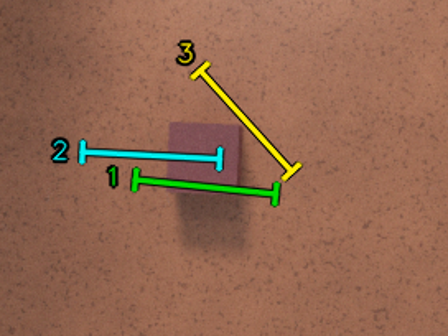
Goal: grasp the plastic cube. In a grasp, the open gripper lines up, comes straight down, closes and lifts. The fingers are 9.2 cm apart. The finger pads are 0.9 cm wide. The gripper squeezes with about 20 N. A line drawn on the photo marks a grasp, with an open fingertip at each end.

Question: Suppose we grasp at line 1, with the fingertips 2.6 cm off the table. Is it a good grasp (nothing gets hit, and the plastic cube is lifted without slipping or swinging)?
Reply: Yes
